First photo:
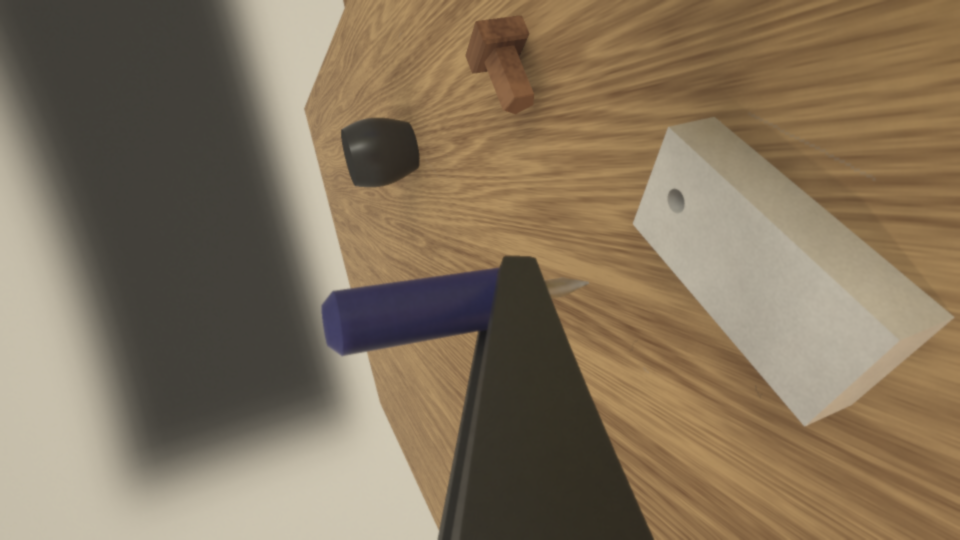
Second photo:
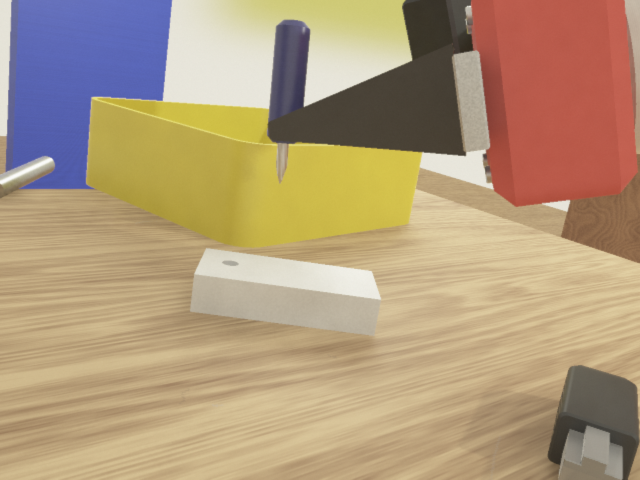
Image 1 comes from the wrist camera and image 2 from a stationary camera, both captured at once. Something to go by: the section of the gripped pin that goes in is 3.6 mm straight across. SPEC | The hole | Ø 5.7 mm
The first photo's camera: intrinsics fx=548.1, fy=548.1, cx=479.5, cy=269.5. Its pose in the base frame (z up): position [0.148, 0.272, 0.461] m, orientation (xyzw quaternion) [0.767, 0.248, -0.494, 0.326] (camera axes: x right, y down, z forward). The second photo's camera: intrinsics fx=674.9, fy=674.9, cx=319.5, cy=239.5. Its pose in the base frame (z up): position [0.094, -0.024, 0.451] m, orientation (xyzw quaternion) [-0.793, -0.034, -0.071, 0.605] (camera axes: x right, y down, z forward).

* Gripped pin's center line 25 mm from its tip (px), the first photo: (470, 301)
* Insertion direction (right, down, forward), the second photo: [-0.15, 0.95, 0.26]
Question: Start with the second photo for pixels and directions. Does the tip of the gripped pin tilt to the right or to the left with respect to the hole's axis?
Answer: Right
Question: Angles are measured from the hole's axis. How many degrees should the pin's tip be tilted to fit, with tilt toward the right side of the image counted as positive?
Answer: -3°
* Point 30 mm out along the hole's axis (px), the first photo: (558, 232)
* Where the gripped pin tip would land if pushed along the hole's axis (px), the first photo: (708, 246)
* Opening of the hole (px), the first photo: (675, 201)
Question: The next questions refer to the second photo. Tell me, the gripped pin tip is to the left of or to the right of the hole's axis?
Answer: Right
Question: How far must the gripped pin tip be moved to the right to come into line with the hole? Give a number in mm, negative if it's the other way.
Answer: -12.6
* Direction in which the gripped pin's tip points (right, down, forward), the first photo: [0.93, -0.13, 0.36]
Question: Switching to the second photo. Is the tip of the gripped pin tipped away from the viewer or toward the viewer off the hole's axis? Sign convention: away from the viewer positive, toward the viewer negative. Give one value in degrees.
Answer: -7
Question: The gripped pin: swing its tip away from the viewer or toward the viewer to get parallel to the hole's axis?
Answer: Away
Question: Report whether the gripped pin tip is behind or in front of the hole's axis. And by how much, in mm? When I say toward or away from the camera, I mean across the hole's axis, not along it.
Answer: In front, 2.6 mm
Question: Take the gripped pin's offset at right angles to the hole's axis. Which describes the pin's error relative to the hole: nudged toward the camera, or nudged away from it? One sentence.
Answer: It's nudged toward the camera.
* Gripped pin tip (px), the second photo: (280, 183)
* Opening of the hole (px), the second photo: (230, 263)
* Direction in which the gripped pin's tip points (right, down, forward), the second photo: [-0.09, 0.99, 0.14]
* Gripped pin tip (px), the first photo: (588, 282)
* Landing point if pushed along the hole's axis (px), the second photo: (267, 270)
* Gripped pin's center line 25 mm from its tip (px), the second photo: (286, 104)
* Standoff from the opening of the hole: 29.8 mm
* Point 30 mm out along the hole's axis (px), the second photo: (241, 175)
